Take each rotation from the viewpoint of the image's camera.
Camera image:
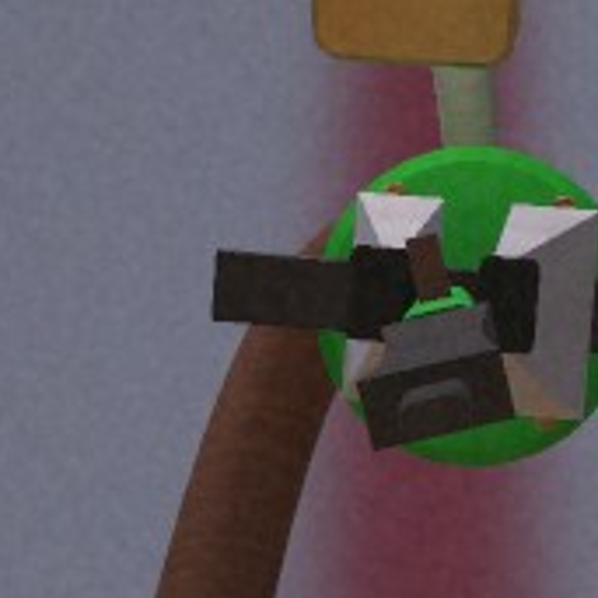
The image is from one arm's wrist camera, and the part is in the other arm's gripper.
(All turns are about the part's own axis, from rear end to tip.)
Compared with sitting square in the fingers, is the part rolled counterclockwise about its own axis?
yes
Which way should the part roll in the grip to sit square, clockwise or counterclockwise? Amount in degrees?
clockwise, 18°
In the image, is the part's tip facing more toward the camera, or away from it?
toward
